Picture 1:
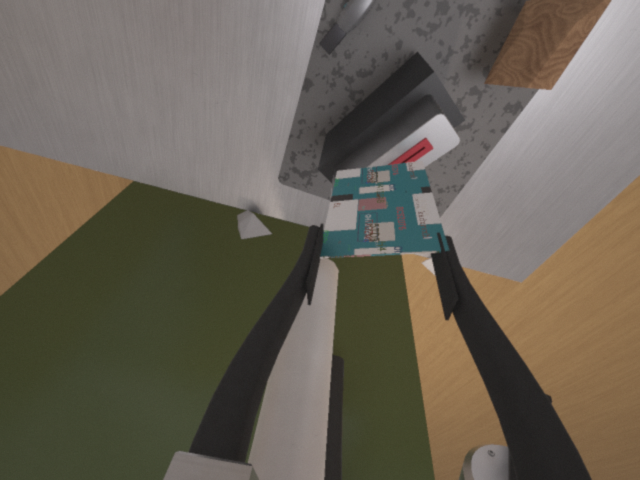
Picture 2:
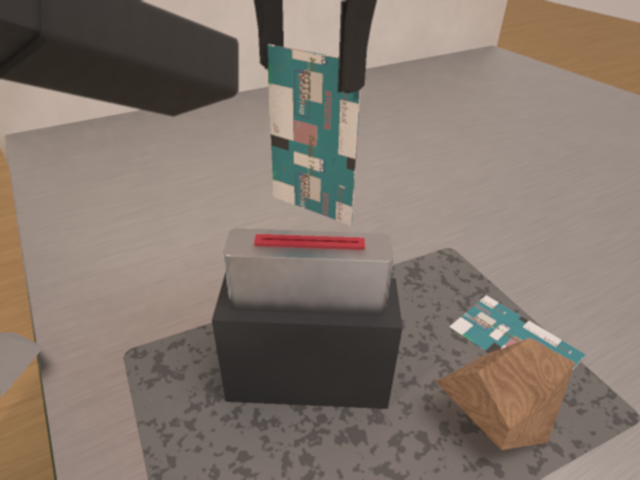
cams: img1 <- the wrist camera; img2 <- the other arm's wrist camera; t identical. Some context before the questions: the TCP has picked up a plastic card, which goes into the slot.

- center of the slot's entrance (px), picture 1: [389, 172]
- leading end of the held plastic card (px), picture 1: [378, 166]
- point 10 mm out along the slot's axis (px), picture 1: [390, 179]
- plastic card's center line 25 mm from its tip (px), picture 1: [378, 185]
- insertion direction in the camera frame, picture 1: [0.11, -0.65, 0.75]
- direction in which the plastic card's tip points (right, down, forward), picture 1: [0.14, -0.62, 0.77]
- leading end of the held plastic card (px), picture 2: [310, 210]
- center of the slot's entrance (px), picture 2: [309, 240]
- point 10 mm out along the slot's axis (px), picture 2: [309, 225]
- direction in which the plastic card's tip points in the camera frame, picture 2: [-0.01, 0.82, 0.57]
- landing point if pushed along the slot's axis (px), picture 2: [310, 226]
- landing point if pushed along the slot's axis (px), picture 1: [377, 158]
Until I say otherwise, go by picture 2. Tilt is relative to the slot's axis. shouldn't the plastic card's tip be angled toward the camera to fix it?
no
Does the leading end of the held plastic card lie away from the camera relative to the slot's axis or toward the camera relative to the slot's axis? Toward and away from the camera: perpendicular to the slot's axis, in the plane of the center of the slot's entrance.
away
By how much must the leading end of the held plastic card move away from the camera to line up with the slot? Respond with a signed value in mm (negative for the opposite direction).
-13
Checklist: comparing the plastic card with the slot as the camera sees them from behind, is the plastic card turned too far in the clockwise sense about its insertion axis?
Yes
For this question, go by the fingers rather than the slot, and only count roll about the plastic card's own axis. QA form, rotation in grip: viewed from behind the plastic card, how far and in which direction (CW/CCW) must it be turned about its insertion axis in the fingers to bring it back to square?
10.7° CW
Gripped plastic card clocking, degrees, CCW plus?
+10.7°
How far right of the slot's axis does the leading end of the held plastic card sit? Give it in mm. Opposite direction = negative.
1
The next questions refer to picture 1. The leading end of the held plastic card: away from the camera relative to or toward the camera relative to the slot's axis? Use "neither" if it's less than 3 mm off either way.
toward
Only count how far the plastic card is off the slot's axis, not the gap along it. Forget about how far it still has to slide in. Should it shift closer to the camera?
No
